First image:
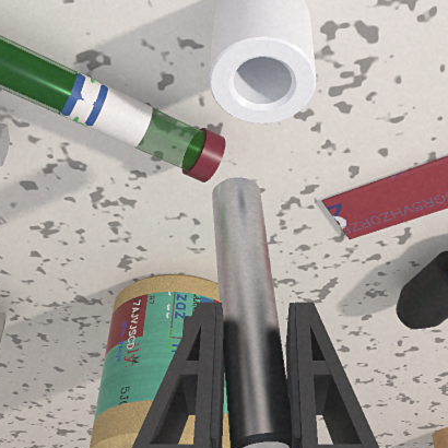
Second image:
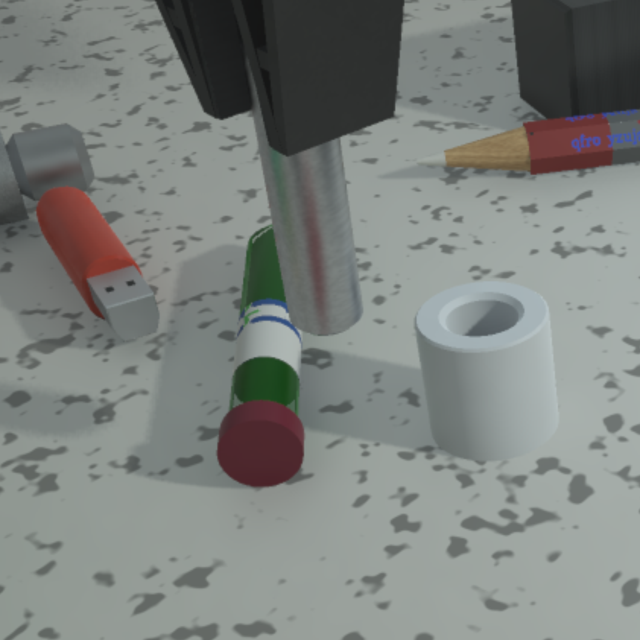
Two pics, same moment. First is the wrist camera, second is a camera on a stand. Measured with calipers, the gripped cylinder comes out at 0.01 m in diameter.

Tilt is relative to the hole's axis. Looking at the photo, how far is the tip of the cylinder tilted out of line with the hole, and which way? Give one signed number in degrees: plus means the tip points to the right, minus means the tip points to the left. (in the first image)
-6°
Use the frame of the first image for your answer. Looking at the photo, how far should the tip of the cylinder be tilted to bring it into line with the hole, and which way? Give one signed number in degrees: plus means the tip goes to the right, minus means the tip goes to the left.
6°
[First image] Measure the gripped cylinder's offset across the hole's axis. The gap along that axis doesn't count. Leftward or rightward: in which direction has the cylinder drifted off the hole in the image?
Leftward
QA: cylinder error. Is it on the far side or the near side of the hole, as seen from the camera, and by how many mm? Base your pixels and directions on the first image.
Far side, 22.0 mm
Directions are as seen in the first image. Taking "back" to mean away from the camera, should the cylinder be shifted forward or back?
forward
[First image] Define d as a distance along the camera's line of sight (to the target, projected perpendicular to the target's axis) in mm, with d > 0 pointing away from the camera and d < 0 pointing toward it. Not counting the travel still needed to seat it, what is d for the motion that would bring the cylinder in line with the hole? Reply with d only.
-22.0
